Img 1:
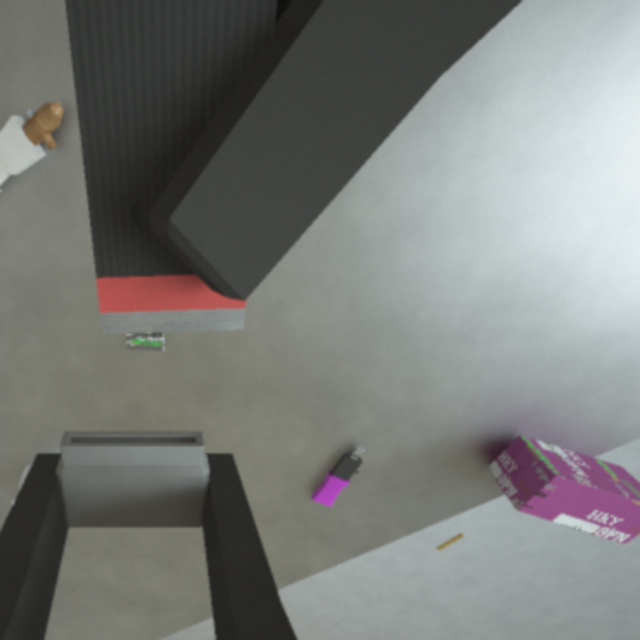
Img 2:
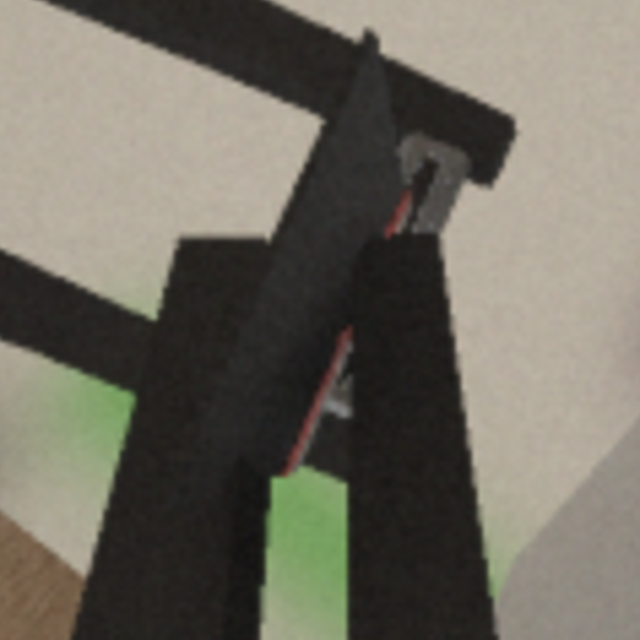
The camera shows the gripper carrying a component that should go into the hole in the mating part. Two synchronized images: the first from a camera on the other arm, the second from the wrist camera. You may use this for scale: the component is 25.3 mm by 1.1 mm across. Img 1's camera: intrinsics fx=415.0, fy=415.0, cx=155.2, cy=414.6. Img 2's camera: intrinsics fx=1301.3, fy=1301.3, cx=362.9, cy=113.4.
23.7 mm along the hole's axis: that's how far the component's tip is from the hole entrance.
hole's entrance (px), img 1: (132, 438)
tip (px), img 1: (172, 330)
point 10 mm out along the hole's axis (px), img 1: (130, 397)
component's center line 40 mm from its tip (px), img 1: (171, 30)
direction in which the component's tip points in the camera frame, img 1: [0.03, 0.81, 0.59]
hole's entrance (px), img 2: (383, 268)
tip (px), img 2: (349, 335)
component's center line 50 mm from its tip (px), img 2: (278, 270)
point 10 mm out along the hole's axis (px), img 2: (382, 262)
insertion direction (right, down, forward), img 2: [0.02, 0.18, 0.98]
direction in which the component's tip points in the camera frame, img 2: [0.06, 0.23, 0.97]
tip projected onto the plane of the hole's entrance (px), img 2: (357, 339)
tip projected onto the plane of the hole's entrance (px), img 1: (170, 437)
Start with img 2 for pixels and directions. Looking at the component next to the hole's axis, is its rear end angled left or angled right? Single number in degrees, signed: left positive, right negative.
2
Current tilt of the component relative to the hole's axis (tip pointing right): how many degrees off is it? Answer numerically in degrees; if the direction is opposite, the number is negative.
2
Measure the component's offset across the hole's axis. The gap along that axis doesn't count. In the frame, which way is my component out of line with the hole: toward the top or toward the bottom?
bottom
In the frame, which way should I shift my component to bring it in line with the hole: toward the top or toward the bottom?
top
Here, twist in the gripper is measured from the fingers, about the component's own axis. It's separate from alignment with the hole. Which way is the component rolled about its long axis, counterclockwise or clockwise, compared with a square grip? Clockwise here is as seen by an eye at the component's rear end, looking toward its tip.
clockwise
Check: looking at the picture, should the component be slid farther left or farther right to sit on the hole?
Farther right
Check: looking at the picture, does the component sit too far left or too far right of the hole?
Too far left
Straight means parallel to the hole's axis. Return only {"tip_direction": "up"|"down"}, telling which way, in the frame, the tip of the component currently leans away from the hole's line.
{"tip_direction": "down"}
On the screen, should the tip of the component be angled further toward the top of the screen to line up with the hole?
Yes
